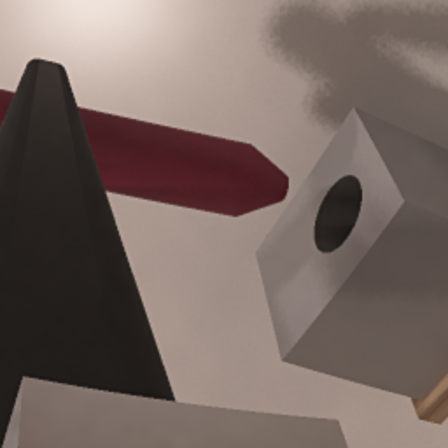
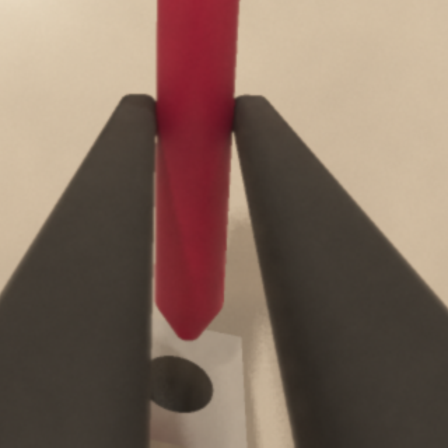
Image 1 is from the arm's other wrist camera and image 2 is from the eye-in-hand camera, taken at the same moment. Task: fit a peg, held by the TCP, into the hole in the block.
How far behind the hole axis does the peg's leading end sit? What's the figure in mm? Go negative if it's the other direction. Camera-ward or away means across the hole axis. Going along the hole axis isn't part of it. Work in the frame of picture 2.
2.1

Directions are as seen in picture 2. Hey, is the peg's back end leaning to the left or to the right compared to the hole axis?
Left

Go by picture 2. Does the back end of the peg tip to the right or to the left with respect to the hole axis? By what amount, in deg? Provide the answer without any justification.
11° left

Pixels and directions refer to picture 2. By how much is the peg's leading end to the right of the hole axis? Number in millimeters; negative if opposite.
-0.5
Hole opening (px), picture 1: [337, 213]
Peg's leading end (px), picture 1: [283, 188]
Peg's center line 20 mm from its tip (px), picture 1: [185, 168]
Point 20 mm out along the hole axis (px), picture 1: [251, 179]
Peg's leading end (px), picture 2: [188, 332]
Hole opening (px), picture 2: [176, 383]
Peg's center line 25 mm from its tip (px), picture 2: [191, 232]
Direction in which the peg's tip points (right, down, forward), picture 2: [-0.01, 0.92, 0.40]
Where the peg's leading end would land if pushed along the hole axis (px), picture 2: [176, 375]
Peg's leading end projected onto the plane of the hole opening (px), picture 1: [334, 208]

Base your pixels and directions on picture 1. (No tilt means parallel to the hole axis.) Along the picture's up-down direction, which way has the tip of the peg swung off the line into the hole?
Upward

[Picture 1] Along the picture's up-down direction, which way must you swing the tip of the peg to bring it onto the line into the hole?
Downward
